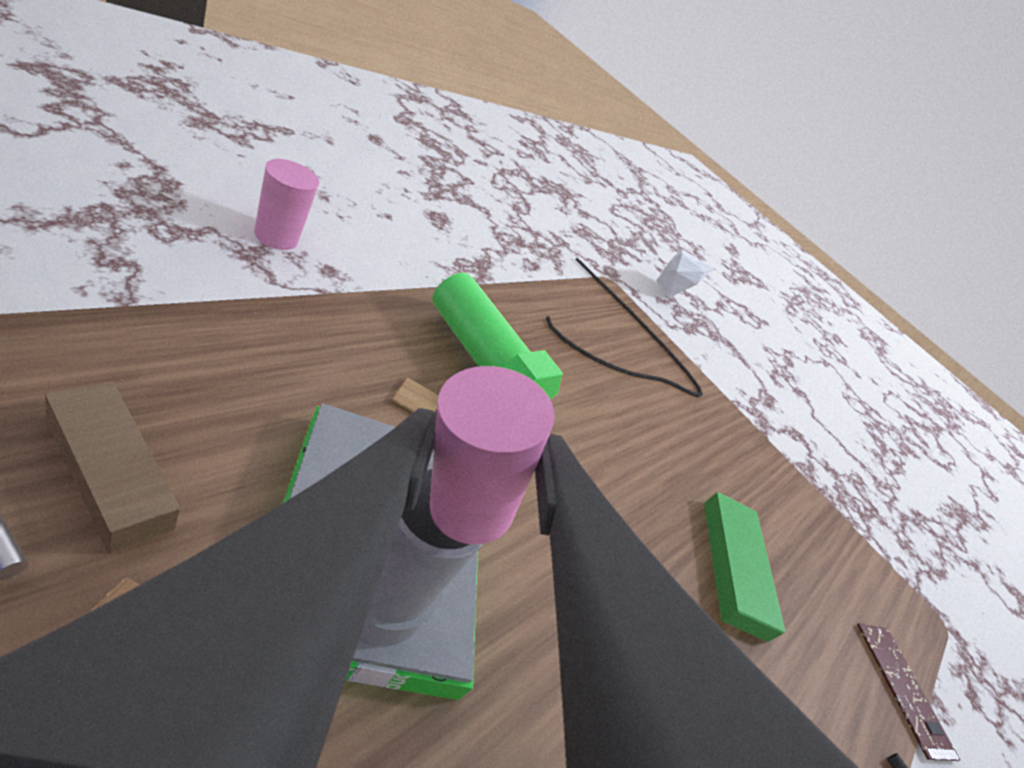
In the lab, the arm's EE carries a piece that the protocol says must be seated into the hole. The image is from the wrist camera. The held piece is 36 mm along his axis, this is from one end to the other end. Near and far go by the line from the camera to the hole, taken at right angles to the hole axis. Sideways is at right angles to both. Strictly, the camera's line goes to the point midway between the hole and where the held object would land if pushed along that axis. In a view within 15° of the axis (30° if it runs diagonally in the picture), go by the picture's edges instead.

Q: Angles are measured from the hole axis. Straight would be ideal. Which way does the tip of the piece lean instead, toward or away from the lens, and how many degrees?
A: Away from the lens, 9°
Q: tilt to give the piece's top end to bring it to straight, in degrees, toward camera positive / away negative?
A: -9°
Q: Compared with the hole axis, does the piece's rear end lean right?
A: no
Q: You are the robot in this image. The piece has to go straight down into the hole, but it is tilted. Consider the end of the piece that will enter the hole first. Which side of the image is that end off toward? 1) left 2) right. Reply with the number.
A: 2
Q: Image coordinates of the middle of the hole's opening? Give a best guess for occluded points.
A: [442, 507]
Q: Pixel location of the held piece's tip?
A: [472, 506]
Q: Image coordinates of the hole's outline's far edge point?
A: [462, 480]
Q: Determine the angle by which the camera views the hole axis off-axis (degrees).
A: 40
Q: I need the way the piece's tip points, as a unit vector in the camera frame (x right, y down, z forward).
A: [-0.19, 0.71, 0.68]
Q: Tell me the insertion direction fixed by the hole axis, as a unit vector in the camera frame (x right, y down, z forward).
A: [-0.46, 0.67, 0.59]
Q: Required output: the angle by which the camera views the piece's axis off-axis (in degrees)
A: 35
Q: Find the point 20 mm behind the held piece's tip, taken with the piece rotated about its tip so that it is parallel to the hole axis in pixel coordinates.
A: [508, 459]
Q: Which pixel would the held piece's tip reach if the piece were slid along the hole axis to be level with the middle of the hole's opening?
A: [461, 521]
